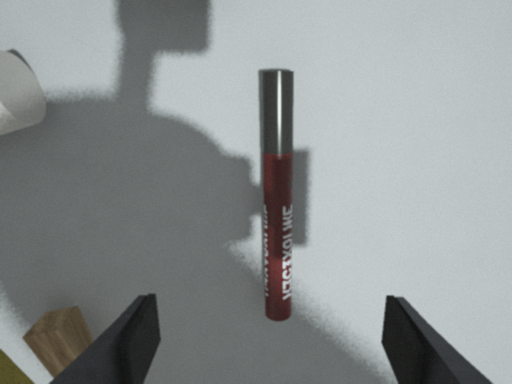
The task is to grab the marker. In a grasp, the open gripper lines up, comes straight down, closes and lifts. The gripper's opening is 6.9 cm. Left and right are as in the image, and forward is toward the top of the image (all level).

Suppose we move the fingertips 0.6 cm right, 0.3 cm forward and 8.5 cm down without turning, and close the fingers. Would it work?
No.

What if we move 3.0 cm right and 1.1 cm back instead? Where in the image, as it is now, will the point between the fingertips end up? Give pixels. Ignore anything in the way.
[364, 349]

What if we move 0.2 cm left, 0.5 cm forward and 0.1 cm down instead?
[264, 302]

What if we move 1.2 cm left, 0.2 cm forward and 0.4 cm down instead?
[230, 303]

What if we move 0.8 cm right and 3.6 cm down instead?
[288, 262]

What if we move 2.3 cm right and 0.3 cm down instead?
[343, 313]

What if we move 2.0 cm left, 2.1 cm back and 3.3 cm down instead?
[221, 311]
